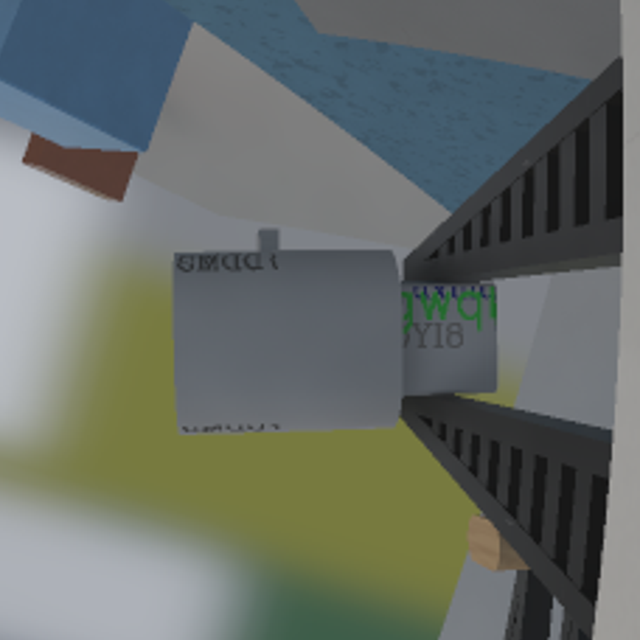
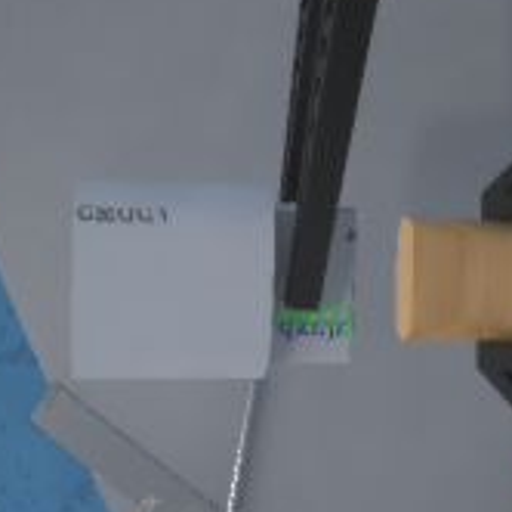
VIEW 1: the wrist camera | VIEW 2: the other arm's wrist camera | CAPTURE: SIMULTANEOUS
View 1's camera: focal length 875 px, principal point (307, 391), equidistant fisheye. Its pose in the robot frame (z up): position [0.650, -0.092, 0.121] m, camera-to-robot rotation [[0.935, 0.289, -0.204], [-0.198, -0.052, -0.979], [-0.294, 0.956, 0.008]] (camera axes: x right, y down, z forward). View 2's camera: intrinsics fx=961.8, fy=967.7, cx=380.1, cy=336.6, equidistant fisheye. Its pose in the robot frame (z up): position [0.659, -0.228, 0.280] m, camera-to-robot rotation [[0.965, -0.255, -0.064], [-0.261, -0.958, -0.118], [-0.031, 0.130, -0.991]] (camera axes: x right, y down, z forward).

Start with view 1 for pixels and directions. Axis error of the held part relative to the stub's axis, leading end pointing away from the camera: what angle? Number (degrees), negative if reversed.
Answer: -0.1
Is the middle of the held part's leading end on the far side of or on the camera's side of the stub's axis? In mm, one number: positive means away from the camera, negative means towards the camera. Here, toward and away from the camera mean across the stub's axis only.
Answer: 0.1
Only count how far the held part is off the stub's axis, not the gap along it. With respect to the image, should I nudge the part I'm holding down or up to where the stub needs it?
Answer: down
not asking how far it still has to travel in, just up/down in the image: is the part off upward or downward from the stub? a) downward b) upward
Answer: b
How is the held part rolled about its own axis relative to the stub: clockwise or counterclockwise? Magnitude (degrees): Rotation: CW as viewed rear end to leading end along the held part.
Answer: 6.2 deg clockwise
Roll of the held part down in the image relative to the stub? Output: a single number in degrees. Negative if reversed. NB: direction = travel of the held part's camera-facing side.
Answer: 6.2
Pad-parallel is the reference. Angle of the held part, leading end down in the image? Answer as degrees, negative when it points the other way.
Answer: -3.7
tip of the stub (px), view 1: (482, 542)
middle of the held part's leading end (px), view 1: (472, 336)
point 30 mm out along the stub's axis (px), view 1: (302, 548)
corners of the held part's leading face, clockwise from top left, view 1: (450, 289), (497, 282), (498, 393), (452, 382)
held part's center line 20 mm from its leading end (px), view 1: (354, 338)
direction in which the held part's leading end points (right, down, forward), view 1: [0.99, -0.03, 0.10]
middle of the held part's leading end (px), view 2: (343, 281)
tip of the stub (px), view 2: (404, 278)
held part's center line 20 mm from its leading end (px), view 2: (233, 279)
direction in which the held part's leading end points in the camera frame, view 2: [0.96, 0.01, 0.29]
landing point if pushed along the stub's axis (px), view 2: (349, 281)
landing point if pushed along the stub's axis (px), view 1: (479, 336)
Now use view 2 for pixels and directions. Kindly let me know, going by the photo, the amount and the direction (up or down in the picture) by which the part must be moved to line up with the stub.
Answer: Up, 0.8 mm
